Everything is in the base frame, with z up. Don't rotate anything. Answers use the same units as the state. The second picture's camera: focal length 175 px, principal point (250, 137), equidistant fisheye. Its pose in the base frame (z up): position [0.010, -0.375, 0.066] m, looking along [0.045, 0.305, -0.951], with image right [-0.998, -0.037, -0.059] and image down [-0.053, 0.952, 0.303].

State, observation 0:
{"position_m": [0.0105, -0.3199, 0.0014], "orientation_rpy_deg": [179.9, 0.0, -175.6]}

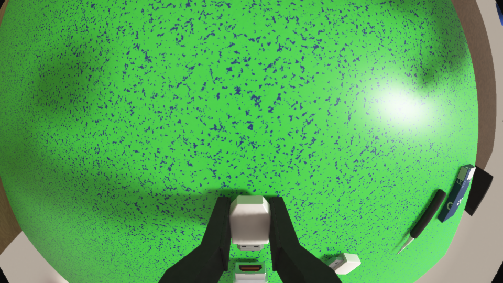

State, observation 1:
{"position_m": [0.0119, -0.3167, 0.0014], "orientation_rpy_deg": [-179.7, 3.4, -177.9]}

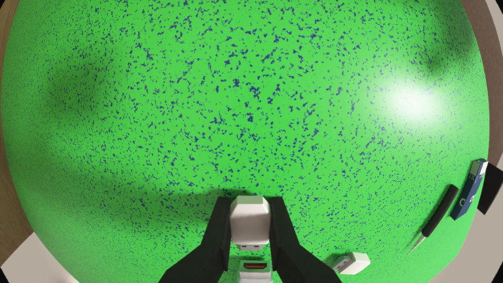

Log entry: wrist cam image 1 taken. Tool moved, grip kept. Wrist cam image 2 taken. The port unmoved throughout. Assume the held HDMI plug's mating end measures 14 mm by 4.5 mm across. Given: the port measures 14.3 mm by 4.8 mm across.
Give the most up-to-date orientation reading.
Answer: [-179.7, 3.4, -177.9]
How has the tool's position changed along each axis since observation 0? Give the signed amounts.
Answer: [0.0014, 0.0032, 0.0000]
